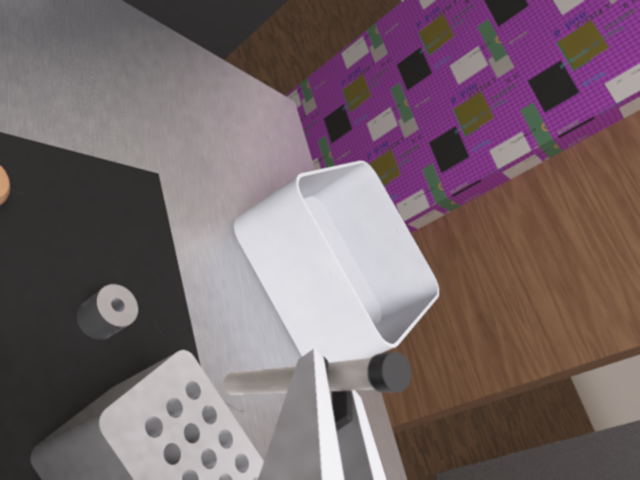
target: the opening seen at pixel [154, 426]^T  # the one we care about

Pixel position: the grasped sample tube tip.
(231, 383)
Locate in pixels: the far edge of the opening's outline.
(162, 423)
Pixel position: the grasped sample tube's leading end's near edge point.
(223, 386)
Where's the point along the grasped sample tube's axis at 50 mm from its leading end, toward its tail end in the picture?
(303, 378)
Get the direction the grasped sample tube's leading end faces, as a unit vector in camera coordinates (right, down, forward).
[-0.58, 0.24, 0.78]
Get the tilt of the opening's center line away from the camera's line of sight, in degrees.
36.9 degrees
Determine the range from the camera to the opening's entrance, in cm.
24.8 cm
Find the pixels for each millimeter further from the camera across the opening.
2.1
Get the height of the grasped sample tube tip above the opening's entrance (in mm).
45.5 mm
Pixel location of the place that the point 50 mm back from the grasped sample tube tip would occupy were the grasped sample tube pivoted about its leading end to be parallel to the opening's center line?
(329, 338)
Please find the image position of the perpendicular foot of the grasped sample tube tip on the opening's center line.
(225, 394)
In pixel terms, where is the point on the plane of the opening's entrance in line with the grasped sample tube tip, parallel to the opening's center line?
(161, 416)
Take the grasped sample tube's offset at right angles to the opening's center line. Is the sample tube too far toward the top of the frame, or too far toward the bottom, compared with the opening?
Too far toward the top
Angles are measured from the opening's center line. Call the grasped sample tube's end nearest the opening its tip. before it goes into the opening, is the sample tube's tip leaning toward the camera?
no
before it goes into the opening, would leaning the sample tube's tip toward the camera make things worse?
no
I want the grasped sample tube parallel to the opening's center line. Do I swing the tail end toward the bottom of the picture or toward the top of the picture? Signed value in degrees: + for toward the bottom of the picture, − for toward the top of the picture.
-9.3
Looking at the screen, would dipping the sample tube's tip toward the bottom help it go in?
Yes
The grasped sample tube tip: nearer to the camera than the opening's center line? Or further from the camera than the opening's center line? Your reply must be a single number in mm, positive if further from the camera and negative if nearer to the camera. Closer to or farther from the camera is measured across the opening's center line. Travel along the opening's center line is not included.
5.4
